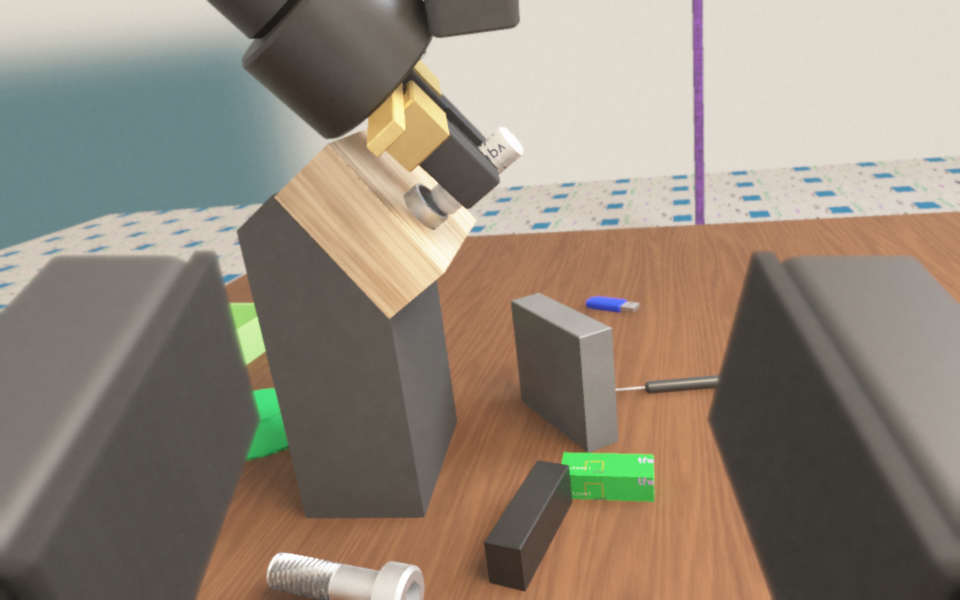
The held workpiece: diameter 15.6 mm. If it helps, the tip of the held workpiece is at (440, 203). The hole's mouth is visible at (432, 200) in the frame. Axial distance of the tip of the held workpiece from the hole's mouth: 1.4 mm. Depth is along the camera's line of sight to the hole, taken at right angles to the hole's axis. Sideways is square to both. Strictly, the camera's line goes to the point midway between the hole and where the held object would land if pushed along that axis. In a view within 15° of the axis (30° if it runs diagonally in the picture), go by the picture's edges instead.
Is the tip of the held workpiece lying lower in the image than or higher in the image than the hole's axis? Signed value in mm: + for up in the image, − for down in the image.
-3.3

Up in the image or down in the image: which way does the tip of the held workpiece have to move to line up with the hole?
Up

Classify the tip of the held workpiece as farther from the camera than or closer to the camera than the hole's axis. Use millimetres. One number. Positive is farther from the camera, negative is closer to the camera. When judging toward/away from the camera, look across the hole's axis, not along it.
+1.5

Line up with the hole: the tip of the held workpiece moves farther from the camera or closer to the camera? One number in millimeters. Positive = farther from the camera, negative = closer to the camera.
-1.5

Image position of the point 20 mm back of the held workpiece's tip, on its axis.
(471, 175)

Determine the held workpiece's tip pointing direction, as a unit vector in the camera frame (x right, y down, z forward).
[-0.74, 0.59, 0.32]

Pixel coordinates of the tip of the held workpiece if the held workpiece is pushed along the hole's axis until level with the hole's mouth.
(438, 205)

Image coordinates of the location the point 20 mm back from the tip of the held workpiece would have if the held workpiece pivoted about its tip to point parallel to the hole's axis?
(471, 175)

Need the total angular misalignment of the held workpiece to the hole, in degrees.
1
